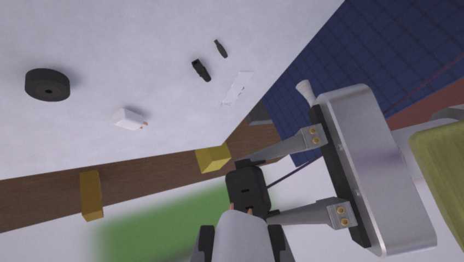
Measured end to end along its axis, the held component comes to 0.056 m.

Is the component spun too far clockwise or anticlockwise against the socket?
anticlockwise
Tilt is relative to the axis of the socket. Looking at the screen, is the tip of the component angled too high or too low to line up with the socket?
Too high
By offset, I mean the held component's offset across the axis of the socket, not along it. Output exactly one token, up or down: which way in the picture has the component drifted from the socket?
down
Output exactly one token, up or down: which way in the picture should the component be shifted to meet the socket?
up
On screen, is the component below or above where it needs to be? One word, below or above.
below
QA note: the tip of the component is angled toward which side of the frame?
Left
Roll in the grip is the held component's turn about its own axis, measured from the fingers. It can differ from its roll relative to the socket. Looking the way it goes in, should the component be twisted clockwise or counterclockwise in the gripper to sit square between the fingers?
It should be twisted counterclockwise in the gripper.
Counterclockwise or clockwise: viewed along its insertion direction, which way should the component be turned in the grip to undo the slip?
It should be turned counterclockwise in the grip.
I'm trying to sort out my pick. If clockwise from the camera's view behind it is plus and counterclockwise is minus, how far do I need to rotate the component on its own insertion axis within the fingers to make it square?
-22°
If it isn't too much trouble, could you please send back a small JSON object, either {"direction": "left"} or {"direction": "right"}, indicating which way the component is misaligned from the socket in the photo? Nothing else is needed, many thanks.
{"direction": "right"}
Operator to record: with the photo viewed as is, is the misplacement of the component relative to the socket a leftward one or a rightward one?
Rightward
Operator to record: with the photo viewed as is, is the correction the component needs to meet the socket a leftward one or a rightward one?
Leftward
